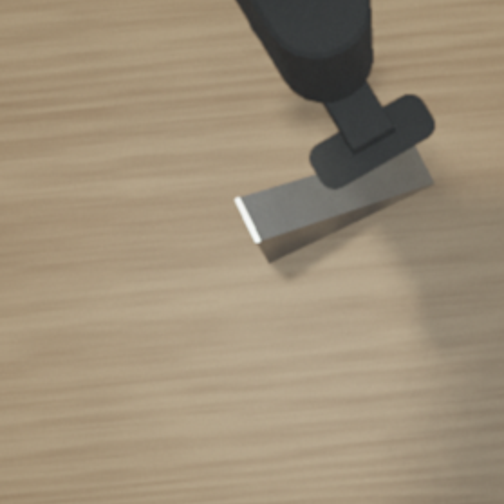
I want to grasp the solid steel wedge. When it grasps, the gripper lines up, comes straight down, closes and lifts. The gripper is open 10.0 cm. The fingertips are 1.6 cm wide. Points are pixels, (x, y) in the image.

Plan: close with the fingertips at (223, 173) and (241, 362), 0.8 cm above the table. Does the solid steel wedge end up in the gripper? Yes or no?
No
